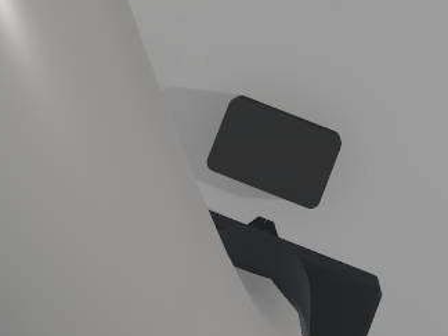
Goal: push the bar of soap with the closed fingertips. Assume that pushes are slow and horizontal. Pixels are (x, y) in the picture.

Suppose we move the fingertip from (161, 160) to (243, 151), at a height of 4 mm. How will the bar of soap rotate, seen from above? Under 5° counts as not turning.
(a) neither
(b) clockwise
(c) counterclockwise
a
